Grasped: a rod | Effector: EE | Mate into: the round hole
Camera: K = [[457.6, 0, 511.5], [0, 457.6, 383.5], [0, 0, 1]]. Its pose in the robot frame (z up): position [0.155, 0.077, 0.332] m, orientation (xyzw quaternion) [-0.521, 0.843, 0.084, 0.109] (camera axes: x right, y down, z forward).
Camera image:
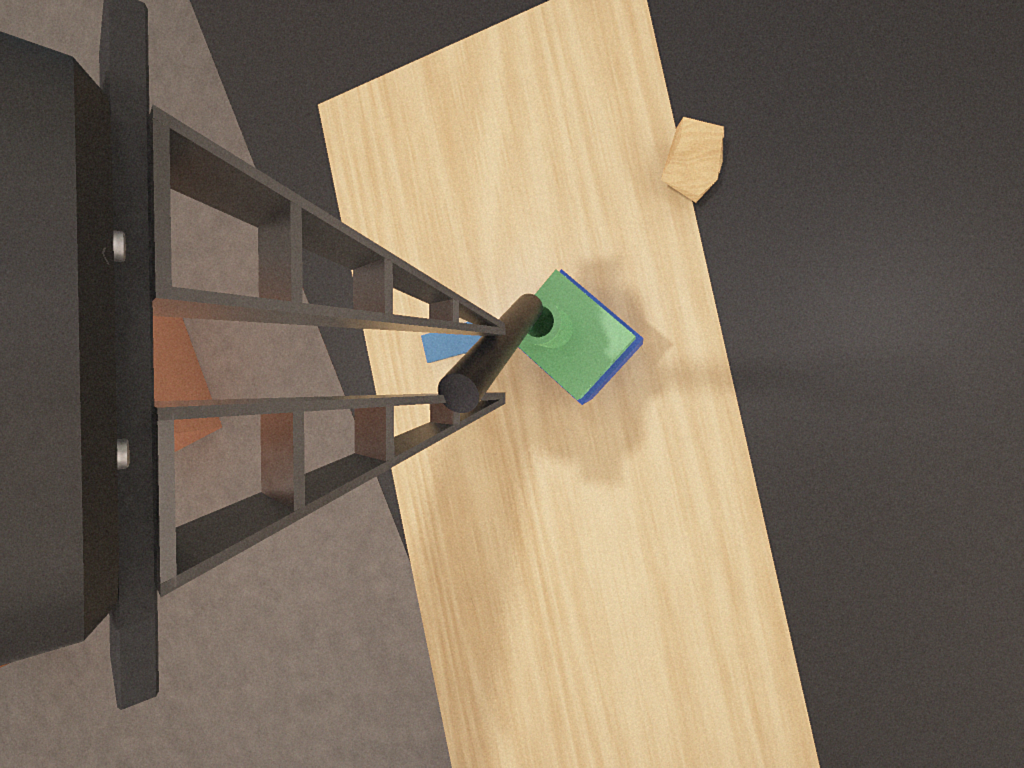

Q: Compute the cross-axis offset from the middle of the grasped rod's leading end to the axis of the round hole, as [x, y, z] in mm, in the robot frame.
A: [-7.4, -0.3, 0.0]
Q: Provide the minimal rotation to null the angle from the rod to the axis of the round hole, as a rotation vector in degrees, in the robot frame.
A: [11, 21, 0]
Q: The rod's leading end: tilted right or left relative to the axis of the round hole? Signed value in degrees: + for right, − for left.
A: 1
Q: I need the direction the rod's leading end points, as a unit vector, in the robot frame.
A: [0.35, -0.19, -0.92]
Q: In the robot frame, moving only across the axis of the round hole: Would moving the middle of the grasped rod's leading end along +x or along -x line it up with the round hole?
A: -x
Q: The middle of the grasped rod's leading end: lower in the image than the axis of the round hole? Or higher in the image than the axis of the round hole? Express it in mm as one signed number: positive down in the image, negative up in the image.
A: -6.4
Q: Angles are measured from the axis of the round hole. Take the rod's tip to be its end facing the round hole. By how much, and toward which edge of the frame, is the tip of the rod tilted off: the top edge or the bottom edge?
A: 23° toward the top edge
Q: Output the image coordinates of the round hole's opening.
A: [538, 321]
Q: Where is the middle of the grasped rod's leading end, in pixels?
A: [529, 307]
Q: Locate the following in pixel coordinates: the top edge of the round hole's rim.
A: [538, 305]
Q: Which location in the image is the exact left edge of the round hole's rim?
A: [522, 321]
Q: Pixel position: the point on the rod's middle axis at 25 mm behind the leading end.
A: [515, 323]
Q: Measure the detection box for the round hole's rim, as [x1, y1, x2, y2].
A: [522, 305, 553, 337]
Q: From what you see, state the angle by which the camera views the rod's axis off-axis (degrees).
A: 21
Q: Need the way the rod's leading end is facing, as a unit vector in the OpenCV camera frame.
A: [0.26, -0.42, 0.87]
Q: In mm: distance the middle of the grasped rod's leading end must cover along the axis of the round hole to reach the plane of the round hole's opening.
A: Hard to tell when looking along the axis: probably 0 to 20 mm. A side view would help.
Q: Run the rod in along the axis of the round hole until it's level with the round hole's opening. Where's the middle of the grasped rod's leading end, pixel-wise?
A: [530, 307]
